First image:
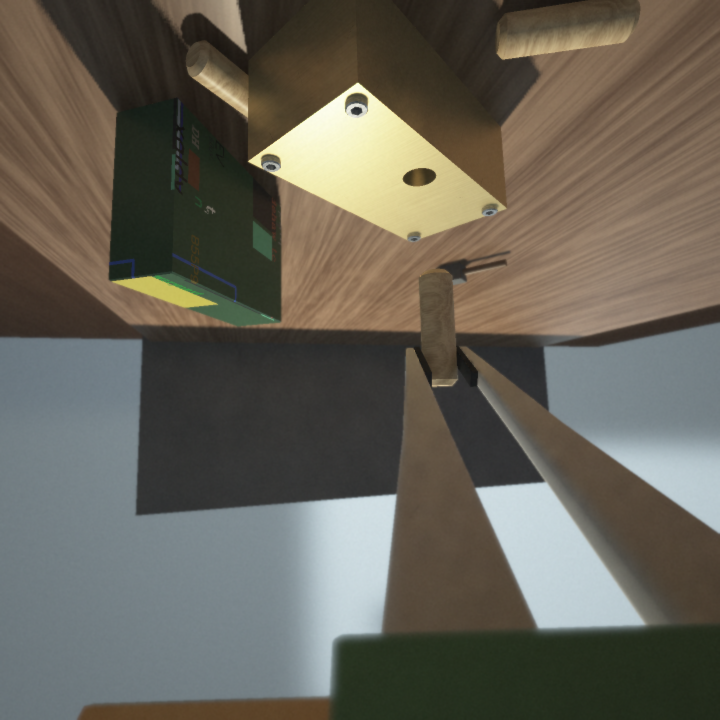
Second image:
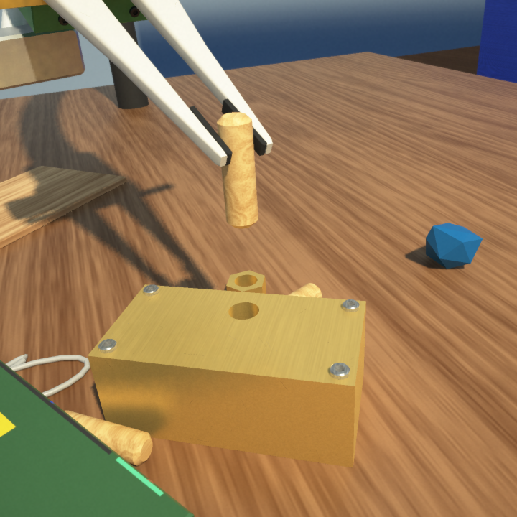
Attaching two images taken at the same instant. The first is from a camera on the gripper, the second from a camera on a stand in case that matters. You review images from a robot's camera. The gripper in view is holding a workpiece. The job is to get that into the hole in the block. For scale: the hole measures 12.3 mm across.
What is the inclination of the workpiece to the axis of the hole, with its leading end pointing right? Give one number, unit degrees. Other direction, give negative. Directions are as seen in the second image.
-0.5
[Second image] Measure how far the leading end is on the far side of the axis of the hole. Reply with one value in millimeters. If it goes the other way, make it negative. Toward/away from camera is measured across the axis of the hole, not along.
3
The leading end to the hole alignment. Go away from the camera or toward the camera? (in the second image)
Toward
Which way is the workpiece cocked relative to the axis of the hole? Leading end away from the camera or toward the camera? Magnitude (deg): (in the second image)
Away, 0.9°
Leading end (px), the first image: (435, 272)
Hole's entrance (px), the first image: (419, 177)
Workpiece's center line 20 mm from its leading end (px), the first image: (437, 327)
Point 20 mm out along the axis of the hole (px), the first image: (421, 229)
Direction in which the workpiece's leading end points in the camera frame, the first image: [-0.03, -0.99, 0.11]
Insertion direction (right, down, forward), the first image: [-0.03, -0.99, 0.13]
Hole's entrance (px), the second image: (243, 310)
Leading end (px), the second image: (242, 223)
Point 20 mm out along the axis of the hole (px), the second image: (239, 267)
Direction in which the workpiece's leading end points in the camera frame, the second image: [0.06, 0.87, 0.49]
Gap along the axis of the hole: 37 mm
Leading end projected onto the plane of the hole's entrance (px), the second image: (250, 306)
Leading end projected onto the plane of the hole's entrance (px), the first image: (430, 175)
